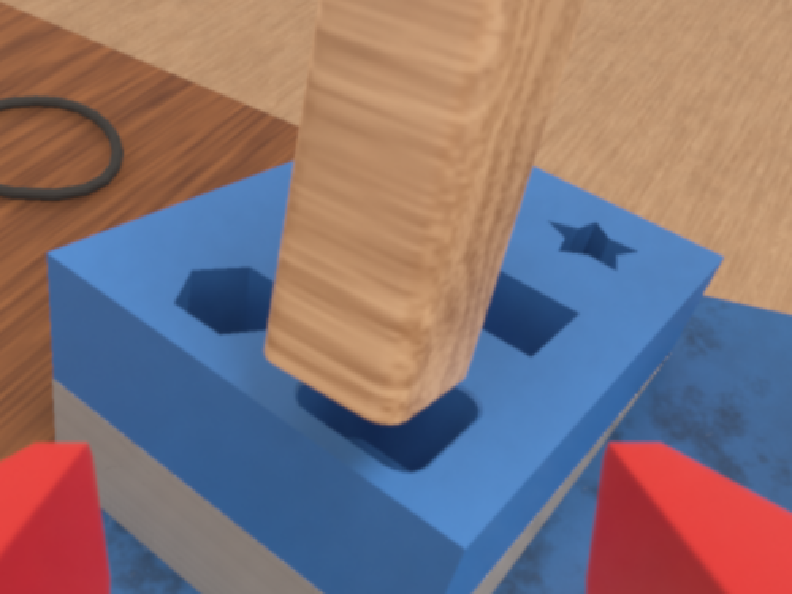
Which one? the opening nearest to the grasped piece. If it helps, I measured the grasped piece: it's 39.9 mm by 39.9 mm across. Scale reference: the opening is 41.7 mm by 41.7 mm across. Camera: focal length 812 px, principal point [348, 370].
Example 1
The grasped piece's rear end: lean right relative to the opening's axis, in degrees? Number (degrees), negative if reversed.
-1
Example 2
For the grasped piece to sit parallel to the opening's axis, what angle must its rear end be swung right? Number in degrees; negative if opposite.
1
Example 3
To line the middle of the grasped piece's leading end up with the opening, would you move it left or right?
Right
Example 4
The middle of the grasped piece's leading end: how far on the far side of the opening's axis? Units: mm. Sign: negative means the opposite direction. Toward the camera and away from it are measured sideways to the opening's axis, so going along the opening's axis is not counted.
-17.4
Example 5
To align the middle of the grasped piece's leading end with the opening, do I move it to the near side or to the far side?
Far side
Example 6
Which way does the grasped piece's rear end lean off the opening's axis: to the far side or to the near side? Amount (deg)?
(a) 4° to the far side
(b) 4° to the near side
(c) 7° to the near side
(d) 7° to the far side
d
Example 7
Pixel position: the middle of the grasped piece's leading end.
[367, 361]
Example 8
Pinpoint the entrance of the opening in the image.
[390, 399]
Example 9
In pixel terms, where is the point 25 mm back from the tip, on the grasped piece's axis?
[389, 268]
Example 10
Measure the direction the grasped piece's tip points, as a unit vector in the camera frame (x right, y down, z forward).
[-0.19, 0.83, 0.52]
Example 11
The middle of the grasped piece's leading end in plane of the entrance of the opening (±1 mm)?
No
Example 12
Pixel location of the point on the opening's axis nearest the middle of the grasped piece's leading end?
[411, 330]
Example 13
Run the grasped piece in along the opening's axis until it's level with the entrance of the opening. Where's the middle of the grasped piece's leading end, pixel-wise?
[348, 432]
